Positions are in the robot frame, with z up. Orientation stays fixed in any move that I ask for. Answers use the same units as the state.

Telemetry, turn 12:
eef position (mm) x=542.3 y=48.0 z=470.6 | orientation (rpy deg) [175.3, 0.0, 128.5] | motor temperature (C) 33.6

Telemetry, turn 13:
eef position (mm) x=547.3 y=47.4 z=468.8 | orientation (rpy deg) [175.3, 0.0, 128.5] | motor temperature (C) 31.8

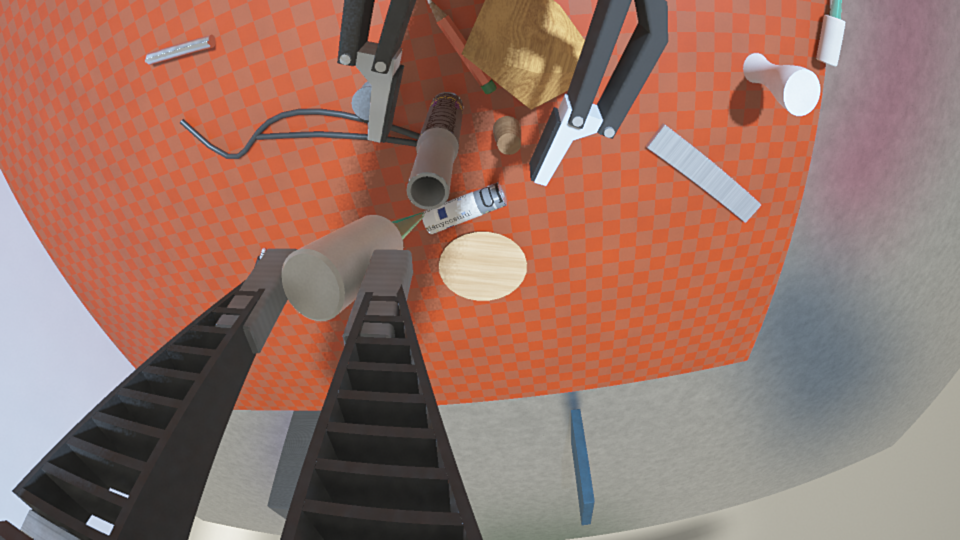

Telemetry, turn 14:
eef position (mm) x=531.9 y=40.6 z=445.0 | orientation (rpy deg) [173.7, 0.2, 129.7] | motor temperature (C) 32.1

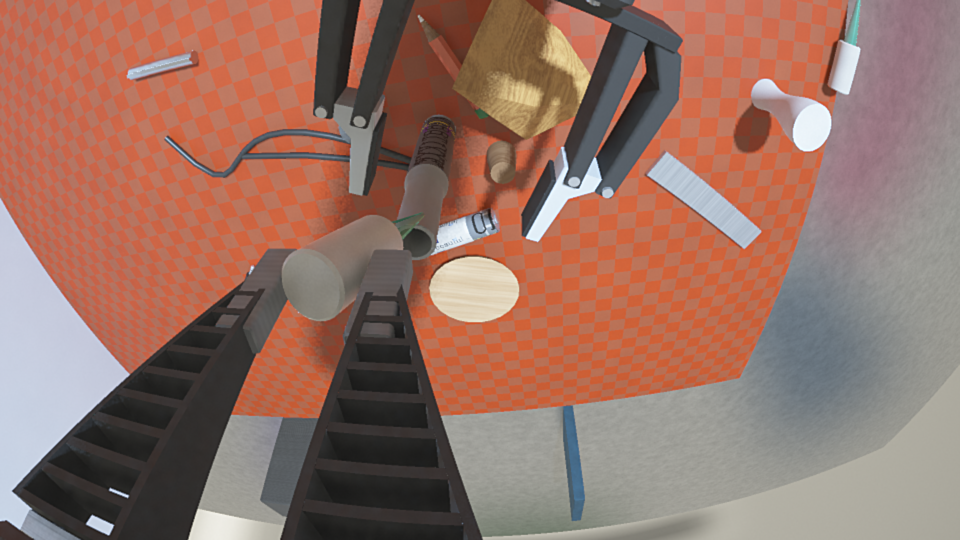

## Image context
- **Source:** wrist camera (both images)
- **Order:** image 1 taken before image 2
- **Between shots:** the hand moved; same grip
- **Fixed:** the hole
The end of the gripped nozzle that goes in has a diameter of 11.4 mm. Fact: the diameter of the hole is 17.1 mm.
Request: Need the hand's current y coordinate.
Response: 40.6 mm
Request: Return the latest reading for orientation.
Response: [173.7, 0.2, 129.7]
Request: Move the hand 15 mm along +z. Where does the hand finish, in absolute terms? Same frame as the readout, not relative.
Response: x=531.9 y=40.6 z=460.0
